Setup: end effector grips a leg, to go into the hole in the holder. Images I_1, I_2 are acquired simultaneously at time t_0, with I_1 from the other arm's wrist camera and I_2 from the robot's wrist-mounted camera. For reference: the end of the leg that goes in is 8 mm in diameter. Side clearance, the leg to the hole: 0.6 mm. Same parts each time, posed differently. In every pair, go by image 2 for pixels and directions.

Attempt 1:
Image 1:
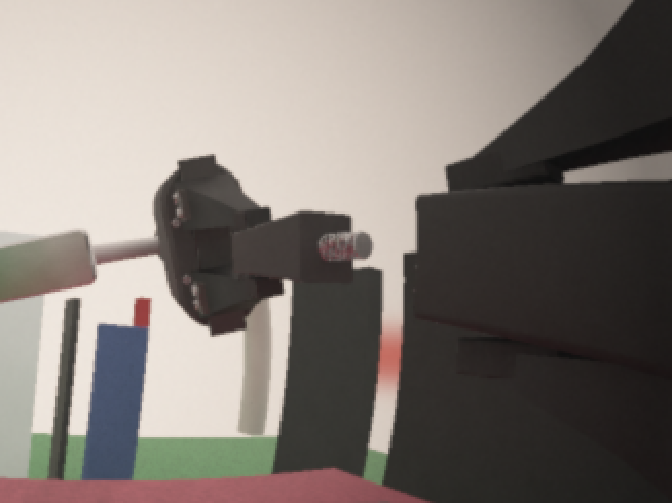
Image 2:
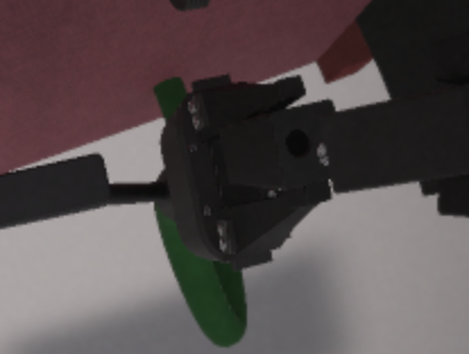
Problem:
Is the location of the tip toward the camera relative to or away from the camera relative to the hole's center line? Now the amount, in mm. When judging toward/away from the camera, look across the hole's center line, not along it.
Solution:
toward, 2 mm
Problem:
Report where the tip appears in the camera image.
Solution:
[327, 152]
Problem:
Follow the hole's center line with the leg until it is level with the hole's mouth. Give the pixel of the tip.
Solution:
[294, 155]
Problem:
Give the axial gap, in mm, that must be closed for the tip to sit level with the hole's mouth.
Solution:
25 mm

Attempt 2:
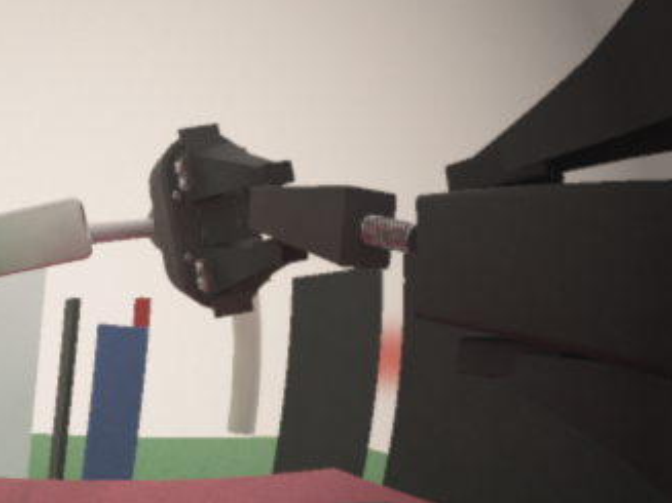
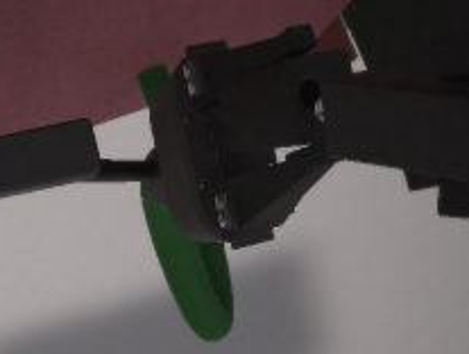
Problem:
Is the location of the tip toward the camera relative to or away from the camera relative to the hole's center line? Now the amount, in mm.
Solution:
toward, 1 mm
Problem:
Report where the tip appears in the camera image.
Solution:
[323, 108]
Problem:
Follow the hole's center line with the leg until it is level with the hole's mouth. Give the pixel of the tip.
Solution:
[313, 111]
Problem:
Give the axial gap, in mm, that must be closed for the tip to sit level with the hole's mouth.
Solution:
7 mm

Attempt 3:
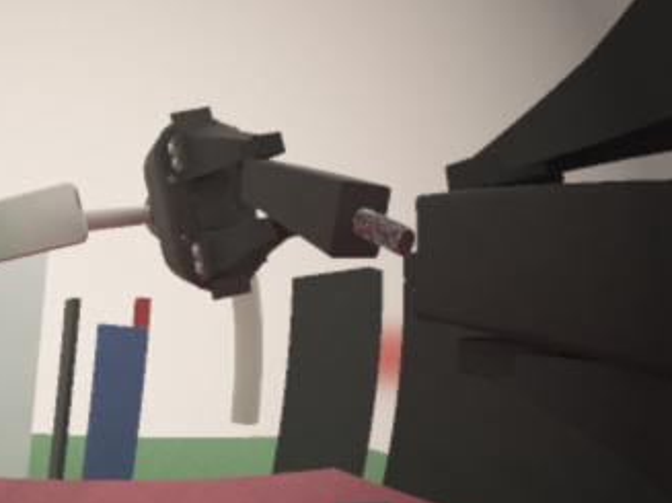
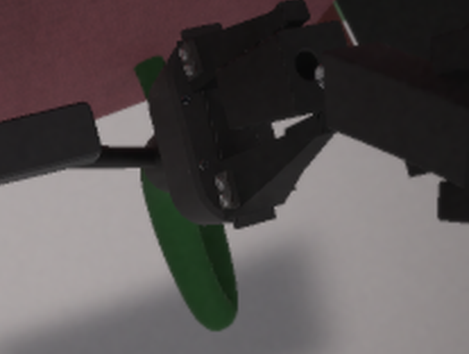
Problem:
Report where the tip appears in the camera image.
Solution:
[325, 74]
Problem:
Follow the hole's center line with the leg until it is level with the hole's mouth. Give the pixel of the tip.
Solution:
[309, 79]
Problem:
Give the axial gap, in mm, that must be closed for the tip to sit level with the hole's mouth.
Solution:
10 mm

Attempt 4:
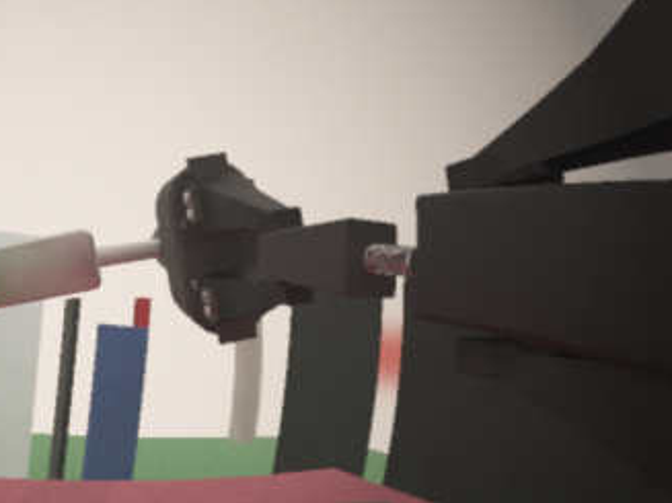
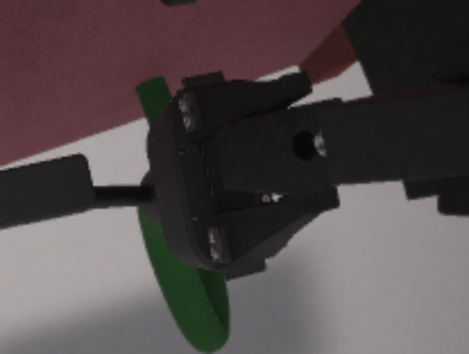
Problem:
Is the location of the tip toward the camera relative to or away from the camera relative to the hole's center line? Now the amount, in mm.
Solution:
away, 2 mm
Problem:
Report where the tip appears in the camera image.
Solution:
[323, 143]
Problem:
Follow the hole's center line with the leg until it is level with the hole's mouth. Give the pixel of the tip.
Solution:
[310, 144]
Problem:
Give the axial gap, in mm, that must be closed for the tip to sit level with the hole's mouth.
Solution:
9 mm

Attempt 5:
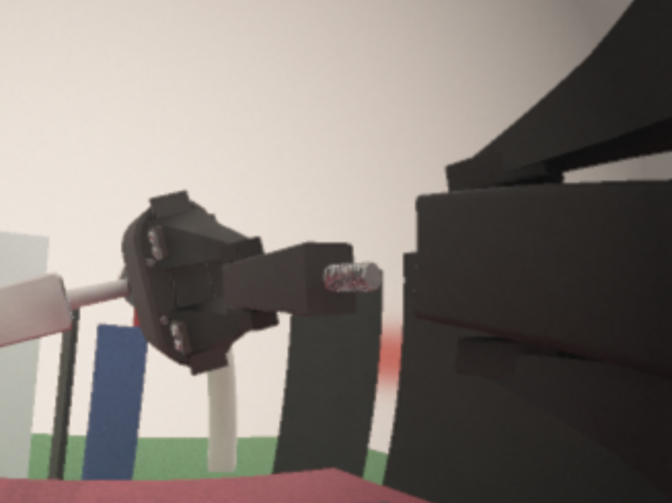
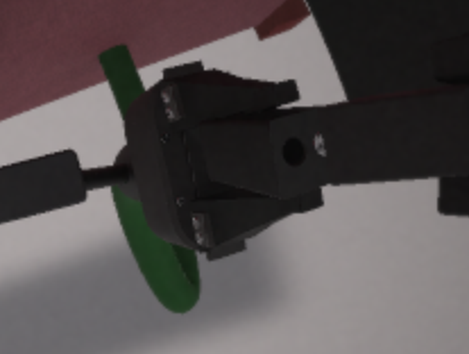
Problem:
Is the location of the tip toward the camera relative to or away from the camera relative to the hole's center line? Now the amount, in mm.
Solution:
toward, 3 mm
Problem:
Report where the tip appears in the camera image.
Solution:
[323, 143]
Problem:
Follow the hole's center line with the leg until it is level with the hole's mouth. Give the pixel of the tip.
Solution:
[287, 140]
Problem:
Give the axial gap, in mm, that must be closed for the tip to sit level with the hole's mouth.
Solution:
22 mm

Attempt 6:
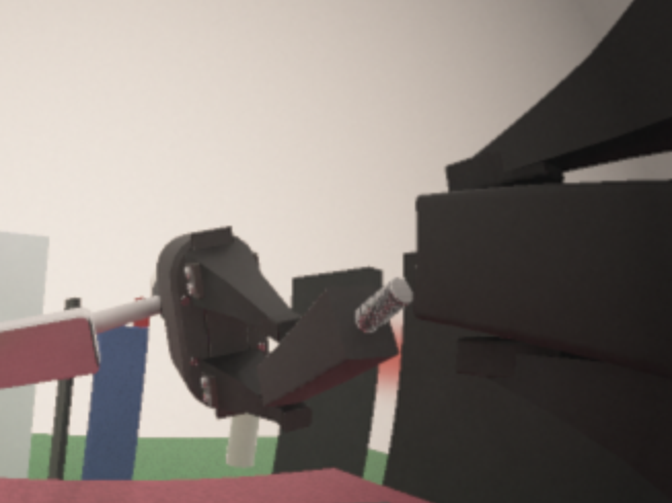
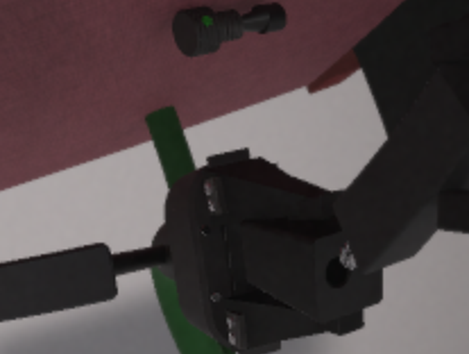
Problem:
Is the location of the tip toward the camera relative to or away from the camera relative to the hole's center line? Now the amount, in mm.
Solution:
toward, 5 mm
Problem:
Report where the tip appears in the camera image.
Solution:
[349, 257]
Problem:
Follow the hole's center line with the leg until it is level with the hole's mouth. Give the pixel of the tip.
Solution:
[332, 251]
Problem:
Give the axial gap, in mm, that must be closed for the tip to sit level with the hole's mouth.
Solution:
11 mm
